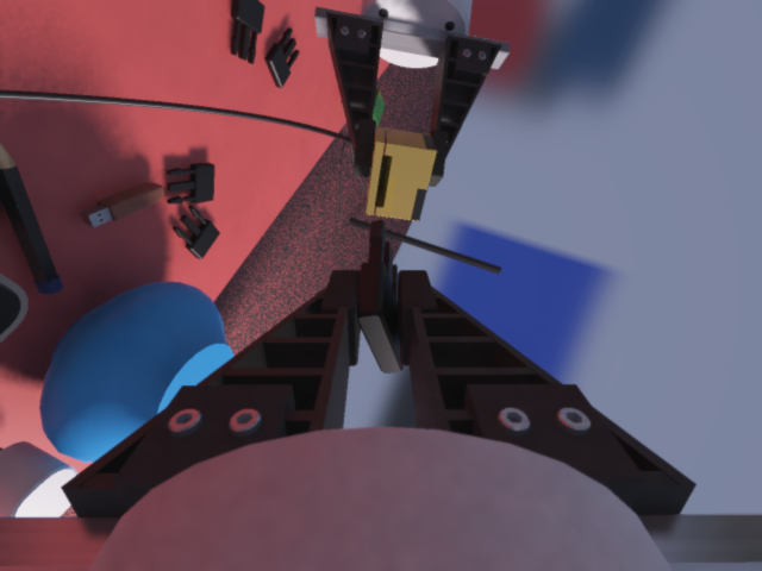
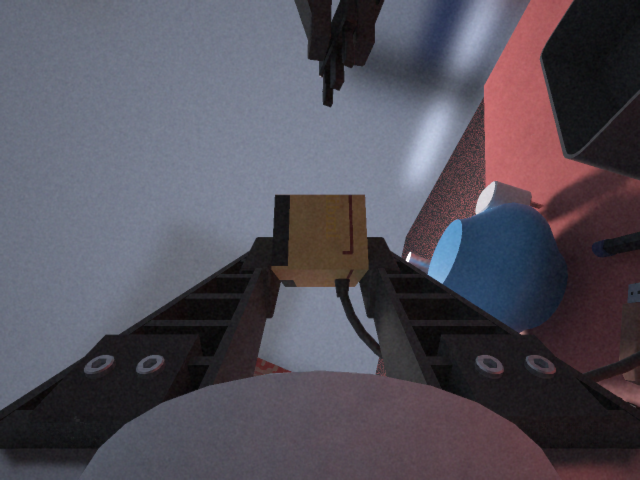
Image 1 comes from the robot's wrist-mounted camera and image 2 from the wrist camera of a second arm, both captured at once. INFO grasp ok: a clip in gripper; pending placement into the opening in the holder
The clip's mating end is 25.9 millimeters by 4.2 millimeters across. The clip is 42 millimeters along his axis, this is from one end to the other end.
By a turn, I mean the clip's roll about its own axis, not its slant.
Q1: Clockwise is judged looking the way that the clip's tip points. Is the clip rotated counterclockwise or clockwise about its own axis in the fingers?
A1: counterclockwise
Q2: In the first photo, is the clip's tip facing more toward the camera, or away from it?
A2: away
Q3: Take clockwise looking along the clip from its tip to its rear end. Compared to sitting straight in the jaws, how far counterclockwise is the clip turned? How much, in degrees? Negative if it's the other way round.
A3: -14
